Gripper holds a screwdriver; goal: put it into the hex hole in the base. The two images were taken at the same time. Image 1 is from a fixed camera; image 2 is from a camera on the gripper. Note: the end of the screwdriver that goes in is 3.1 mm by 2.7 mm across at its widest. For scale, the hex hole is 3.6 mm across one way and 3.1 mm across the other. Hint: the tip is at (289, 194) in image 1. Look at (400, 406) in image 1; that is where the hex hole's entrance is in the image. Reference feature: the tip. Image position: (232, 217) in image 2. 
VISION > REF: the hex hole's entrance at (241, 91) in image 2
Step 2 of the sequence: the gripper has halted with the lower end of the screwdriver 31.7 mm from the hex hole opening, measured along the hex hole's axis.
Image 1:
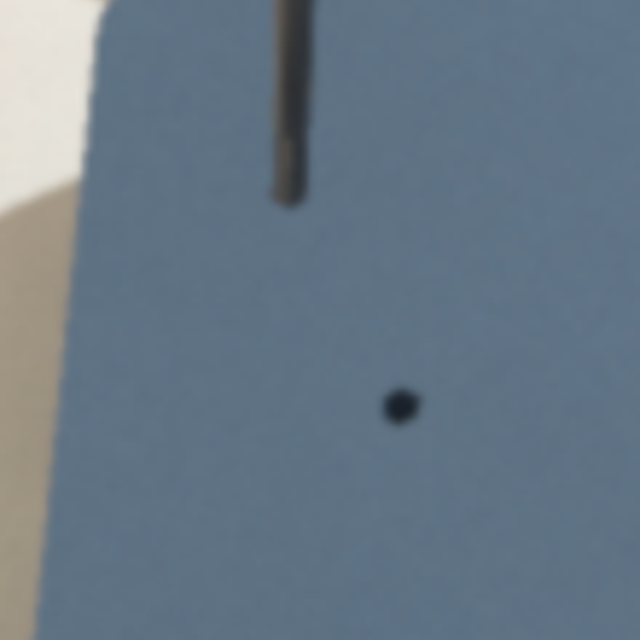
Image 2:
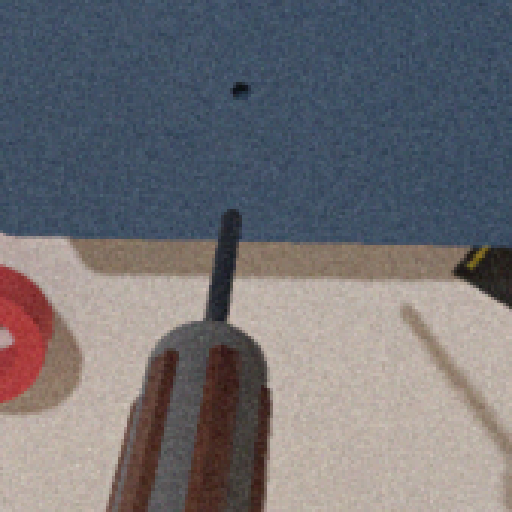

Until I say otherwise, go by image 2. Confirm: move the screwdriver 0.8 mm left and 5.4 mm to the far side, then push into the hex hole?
Not yet. That move goes the wrong way. Tilt the screwdriver's rear end 7 deg to the far side, pivoting on its tip. Shift the screwdriver 0.8 mm left and 5.4 mm to the near side. Then slide it straight in.
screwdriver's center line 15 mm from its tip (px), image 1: (292, 84)
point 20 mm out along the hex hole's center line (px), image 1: (374, 271)
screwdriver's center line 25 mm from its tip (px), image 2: (220, 290)
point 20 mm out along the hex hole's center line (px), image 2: (234, 147)
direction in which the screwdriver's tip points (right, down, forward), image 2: [-0.06, -0.31, 0.95]
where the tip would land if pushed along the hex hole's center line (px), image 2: (243, 121)
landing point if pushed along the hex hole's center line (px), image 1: (334, 411)
